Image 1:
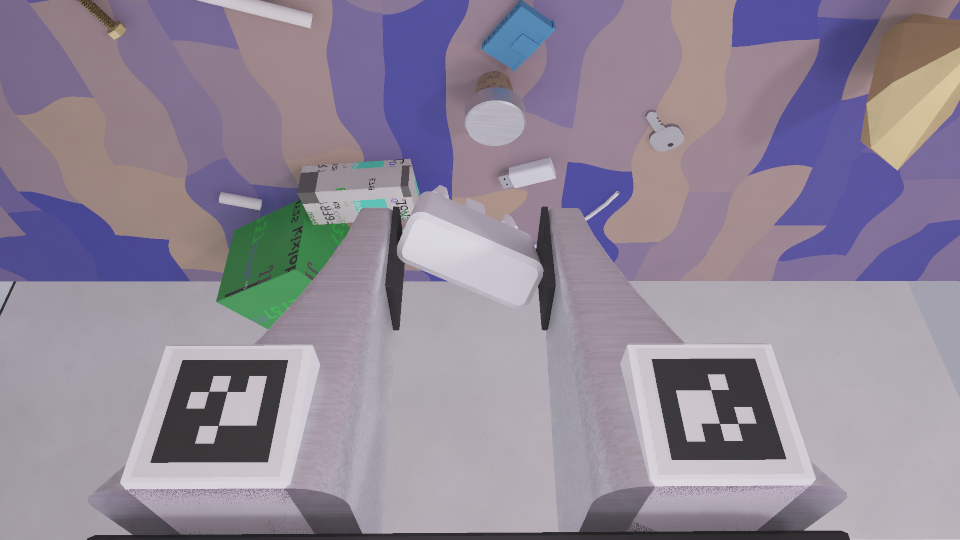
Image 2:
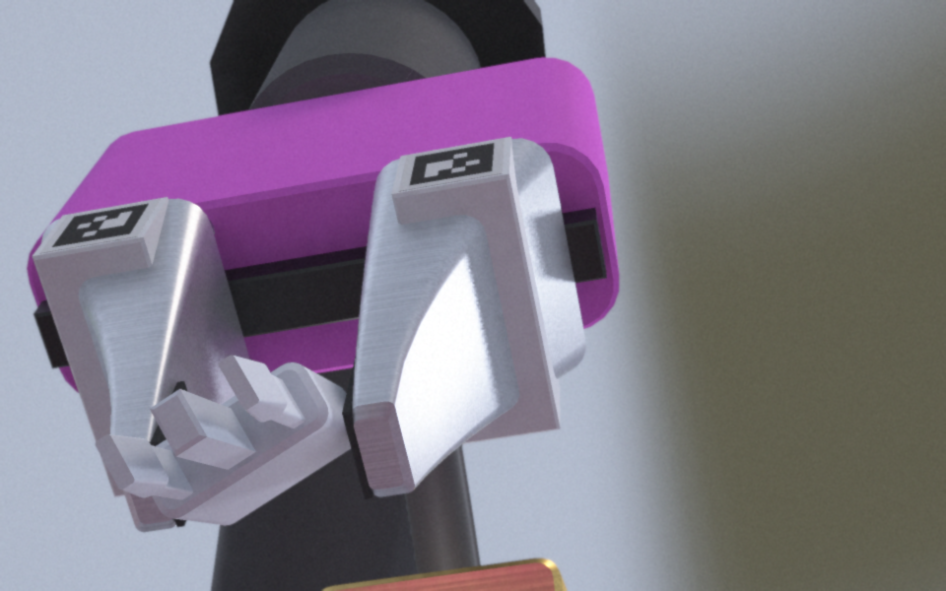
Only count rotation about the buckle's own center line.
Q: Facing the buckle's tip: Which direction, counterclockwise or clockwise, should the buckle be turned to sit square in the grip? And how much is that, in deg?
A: clockwise, 24°

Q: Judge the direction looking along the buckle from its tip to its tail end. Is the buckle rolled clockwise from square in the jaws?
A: no

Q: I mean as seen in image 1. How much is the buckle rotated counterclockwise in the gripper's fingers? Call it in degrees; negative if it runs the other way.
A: -24

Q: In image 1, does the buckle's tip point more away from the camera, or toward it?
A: away

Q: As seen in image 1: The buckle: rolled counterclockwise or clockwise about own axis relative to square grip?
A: clockwise
